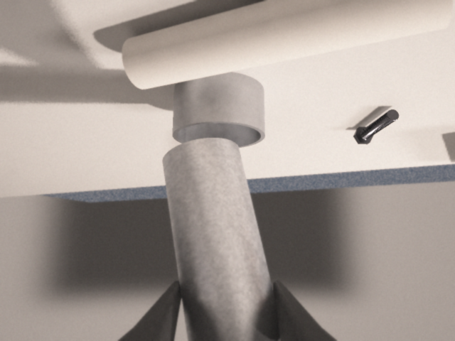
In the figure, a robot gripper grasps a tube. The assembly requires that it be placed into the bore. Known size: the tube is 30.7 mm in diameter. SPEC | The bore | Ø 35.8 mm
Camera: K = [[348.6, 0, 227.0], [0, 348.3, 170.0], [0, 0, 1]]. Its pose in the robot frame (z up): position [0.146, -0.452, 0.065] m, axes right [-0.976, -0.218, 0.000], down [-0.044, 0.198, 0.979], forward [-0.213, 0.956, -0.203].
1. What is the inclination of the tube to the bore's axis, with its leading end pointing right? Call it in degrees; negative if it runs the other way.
-10.8
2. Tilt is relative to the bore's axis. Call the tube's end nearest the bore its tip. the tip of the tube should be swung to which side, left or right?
right
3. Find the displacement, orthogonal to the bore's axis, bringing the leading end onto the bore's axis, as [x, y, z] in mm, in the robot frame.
[-8.4, 6.7, 0.0]
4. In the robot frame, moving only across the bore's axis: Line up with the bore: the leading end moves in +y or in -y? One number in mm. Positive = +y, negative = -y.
6.7
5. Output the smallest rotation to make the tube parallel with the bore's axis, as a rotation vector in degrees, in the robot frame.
[-13, 9, 0]
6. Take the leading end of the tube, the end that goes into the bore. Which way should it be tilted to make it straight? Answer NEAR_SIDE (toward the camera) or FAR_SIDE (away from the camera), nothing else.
NEAR_SIDE
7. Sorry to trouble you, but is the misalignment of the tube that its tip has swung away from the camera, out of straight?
Yes
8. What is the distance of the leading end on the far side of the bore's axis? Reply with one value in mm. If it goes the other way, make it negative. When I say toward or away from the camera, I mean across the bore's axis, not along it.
-8.0
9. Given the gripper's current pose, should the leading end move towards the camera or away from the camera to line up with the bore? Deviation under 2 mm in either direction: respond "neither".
away
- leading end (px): [201, 157]
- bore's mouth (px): [218, 137]
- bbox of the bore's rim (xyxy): [176, 123, 260, 148]
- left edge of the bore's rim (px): [176, 136]
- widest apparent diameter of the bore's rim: 84 px
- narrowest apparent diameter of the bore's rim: 25 px
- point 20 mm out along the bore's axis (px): [218, 183]
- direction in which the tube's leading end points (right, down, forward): [-0.20, -0.91, 0.37]
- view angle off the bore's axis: 72.8°
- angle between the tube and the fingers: 56.4°
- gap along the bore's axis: 10.8 mm
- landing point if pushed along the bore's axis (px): [201, 131]
